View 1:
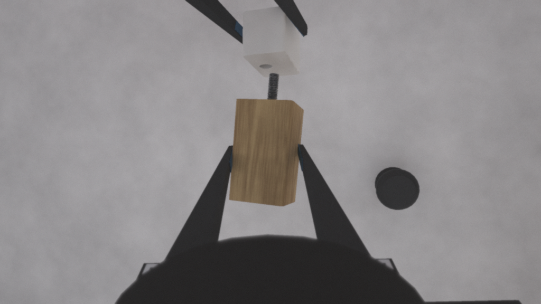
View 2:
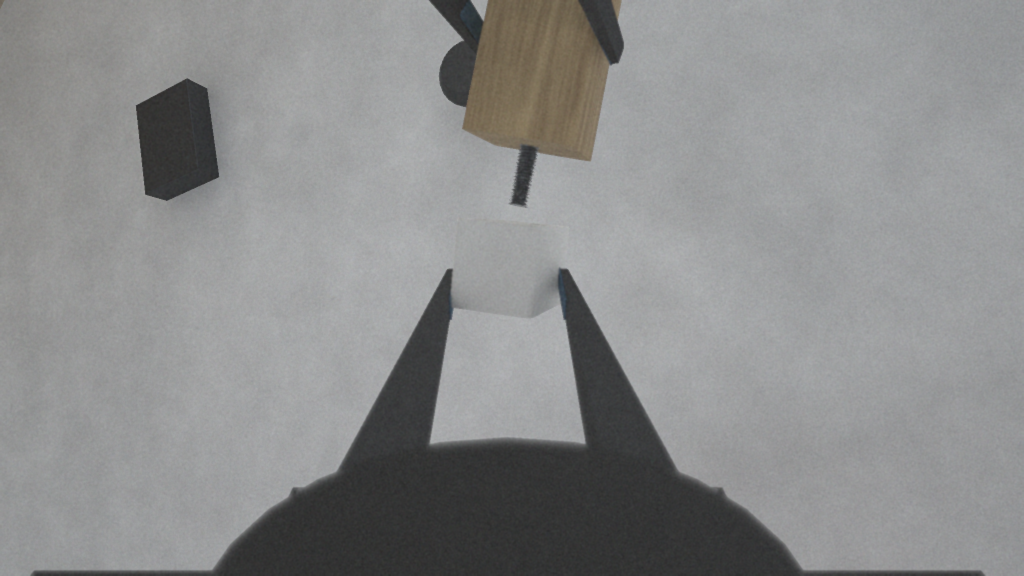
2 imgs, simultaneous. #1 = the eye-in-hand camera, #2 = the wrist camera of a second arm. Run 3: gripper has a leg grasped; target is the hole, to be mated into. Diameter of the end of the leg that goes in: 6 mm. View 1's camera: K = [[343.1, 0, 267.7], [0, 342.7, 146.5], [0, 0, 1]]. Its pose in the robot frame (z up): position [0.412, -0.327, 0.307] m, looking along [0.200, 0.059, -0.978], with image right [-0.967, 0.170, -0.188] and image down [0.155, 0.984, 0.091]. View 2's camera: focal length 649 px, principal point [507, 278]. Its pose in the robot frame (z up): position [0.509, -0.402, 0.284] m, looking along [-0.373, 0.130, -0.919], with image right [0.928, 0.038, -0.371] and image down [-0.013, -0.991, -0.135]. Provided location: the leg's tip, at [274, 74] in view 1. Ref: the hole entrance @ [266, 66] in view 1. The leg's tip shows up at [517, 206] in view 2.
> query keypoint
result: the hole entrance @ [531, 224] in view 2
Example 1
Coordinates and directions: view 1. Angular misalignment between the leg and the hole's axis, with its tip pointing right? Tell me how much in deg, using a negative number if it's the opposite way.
4
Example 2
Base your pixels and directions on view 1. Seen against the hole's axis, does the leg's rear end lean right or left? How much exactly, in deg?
4° left
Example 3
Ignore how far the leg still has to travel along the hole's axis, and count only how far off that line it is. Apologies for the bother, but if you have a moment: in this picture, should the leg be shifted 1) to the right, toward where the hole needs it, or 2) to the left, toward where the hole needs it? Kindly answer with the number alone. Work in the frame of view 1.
2
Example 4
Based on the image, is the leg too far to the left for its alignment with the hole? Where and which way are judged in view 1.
No
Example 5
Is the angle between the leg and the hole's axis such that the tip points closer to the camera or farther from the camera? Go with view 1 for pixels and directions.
closer
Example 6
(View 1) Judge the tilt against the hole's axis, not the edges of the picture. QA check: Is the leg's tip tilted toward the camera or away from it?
The tip is tilted 3° toward the camera.
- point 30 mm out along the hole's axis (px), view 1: [265, 117]
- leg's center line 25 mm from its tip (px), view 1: [270, 117]
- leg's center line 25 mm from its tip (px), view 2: [534, 120]
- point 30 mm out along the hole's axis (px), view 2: [542, 119]
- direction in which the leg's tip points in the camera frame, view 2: [-0.19, 0.98, 0.10]
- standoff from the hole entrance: 4.8 mm
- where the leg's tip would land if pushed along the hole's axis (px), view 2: [516, 222]
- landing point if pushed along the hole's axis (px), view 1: [274, 66]
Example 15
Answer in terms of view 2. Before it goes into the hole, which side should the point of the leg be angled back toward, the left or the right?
It should be angled back toward the right.
